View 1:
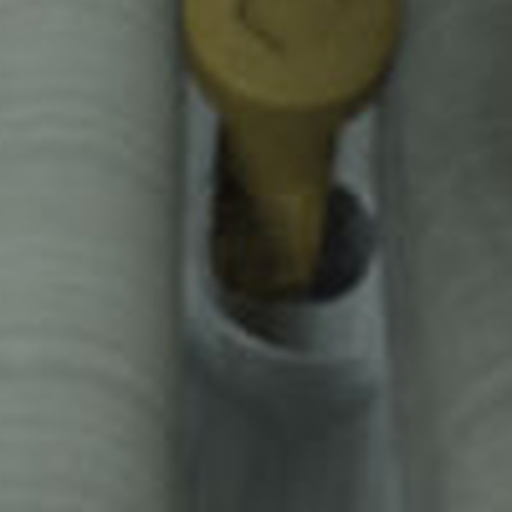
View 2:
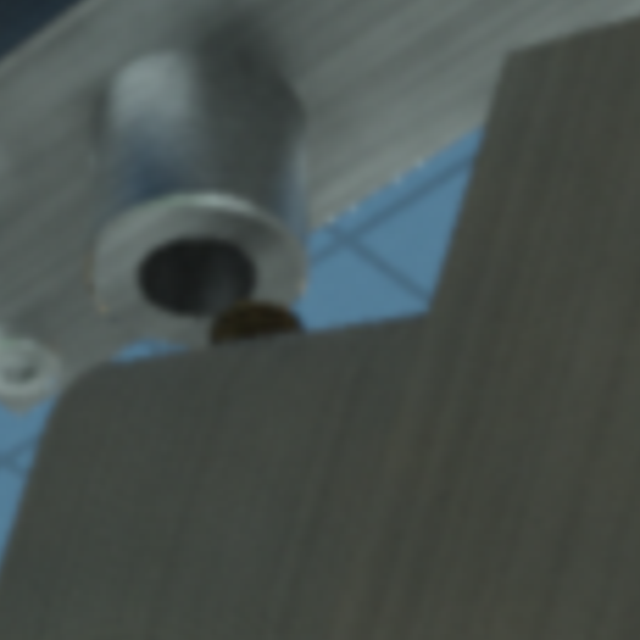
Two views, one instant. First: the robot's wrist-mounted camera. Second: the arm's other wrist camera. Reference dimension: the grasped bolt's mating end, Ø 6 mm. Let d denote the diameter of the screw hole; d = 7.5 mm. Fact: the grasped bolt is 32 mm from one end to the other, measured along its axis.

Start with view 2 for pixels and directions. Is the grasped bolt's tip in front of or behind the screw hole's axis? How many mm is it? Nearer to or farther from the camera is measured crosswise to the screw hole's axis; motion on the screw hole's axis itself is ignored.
in front, 1 mm
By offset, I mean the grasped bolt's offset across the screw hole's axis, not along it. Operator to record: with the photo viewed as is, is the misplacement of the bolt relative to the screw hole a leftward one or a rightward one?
Rightward
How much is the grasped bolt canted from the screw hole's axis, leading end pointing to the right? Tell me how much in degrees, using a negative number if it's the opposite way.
0
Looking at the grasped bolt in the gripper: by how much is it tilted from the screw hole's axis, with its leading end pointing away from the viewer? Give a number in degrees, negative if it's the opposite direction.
0
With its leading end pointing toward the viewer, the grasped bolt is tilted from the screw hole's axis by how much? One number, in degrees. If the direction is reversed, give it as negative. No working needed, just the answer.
0
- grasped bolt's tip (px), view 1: (263, 254)
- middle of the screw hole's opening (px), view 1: (308, 239)
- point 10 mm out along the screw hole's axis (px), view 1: (318, 172)
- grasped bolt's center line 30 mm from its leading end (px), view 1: (291, 19)
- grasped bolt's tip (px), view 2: (257, 330)
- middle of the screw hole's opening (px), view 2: (197, 277)
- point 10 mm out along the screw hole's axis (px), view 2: (195, 404)
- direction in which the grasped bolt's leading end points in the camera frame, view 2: [0.01, -0.81, 0.59]
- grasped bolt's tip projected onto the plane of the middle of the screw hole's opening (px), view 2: (257, 271)
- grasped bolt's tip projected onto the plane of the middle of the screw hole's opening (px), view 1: (259, 284)
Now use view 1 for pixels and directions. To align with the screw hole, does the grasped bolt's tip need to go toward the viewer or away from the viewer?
away
